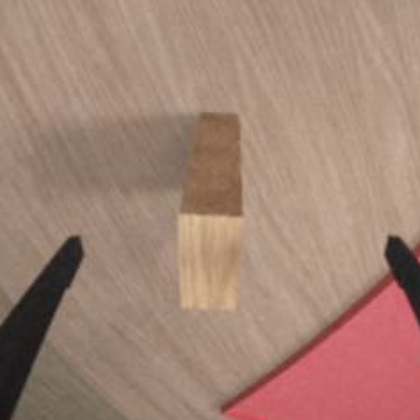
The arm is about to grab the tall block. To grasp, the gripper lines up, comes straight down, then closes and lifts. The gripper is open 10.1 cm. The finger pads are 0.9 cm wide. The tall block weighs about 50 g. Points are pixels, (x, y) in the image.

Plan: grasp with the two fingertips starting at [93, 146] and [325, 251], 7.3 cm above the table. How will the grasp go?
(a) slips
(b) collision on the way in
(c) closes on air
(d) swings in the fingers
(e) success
e
